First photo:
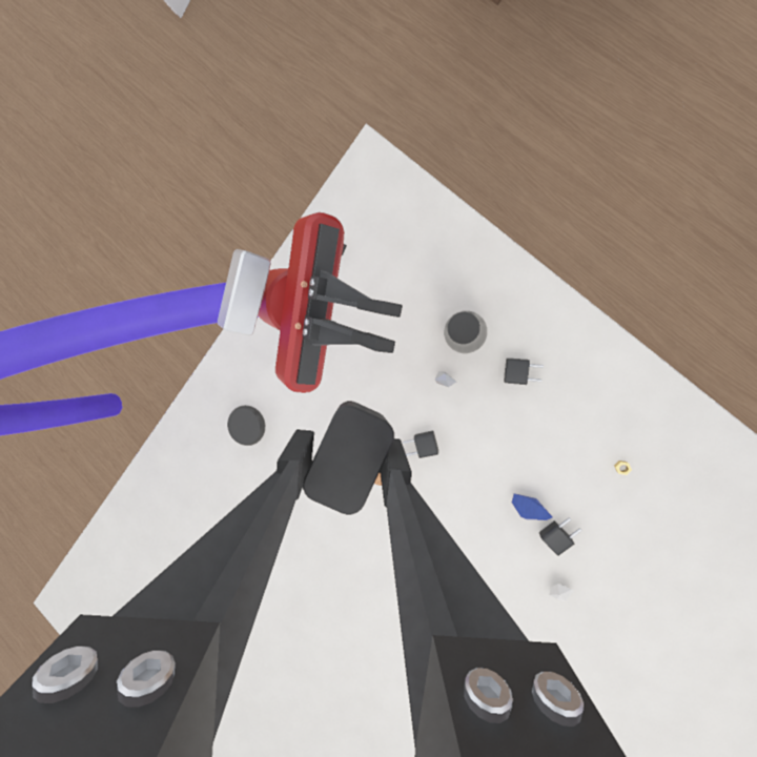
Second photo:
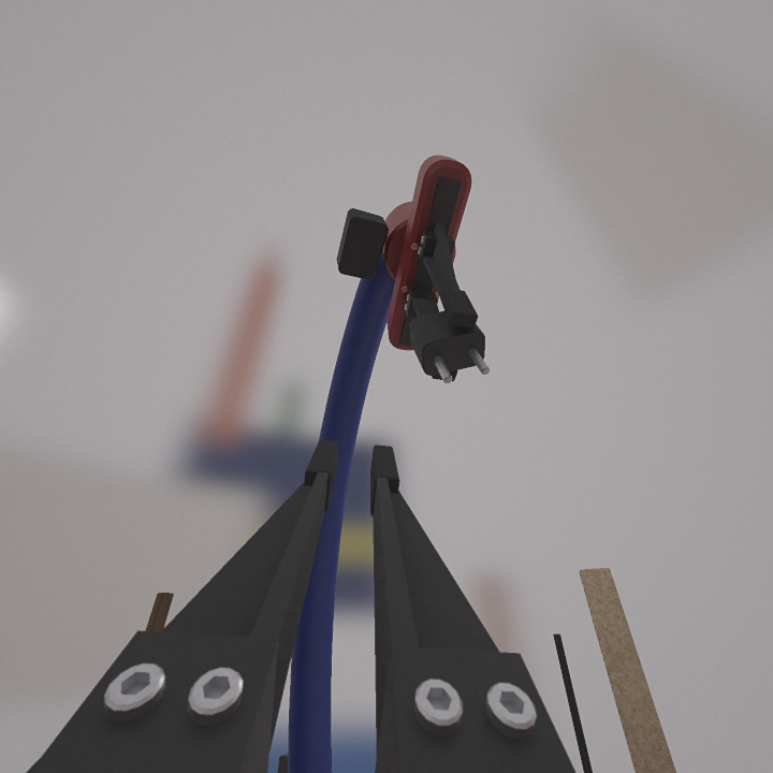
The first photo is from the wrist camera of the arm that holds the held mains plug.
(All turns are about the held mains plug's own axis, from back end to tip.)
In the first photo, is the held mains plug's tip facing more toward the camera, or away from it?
away

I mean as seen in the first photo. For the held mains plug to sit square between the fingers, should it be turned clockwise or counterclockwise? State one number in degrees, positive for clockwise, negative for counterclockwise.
-19

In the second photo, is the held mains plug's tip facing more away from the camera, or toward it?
toward
